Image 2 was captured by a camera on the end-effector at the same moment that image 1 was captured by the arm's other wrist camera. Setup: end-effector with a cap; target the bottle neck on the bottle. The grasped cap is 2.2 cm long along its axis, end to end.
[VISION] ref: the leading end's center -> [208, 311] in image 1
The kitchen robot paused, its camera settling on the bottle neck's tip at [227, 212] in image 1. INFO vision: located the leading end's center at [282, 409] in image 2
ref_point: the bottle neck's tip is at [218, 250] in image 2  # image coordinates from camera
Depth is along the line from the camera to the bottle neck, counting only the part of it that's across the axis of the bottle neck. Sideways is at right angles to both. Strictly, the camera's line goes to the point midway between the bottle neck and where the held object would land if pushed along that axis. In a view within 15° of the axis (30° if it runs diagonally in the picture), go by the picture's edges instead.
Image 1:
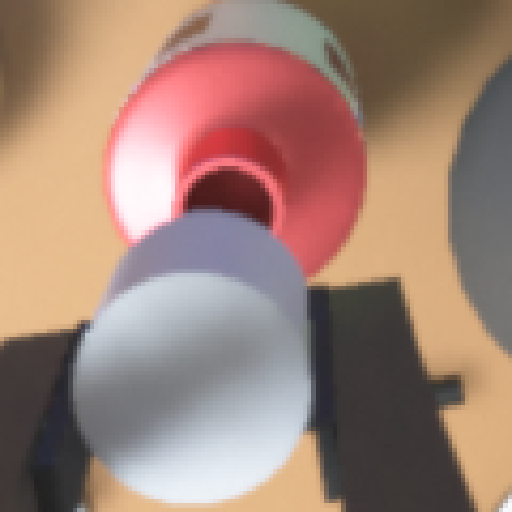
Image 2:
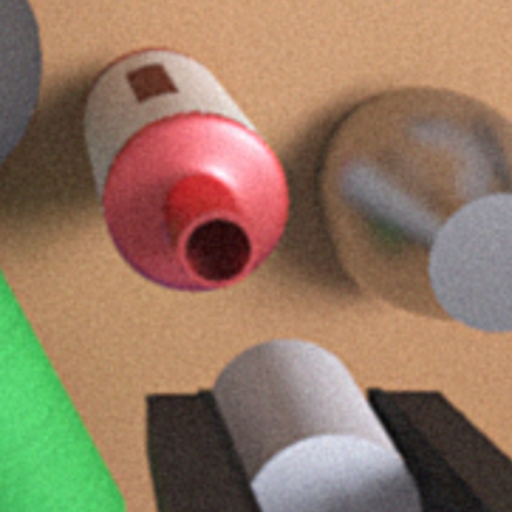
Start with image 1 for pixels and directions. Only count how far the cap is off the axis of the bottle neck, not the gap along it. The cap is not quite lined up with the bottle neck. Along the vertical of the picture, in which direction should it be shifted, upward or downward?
Downward
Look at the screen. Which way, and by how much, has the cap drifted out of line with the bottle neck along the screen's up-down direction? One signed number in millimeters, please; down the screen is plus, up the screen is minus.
-1.9 mm
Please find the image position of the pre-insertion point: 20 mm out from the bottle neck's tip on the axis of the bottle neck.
[219, 255]
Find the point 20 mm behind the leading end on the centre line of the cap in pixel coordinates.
[193, 382]
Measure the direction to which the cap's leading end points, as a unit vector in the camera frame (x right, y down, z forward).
[-0.04, -0.09, 1.00]
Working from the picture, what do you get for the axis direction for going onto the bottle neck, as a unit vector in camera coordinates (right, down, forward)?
[-0.04, -0.09, 0.99]
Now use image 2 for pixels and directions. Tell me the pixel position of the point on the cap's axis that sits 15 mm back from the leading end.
[314, 480]
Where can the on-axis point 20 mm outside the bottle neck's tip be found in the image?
[242, 301]
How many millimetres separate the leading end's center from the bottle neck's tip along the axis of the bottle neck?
47.3 mm
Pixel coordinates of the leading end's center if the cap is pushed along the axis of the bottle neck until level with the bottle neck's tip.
[213, 260]
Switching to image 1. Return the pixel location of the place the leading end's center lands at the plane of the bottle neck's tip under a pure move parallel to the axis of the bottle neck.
[231, 197]
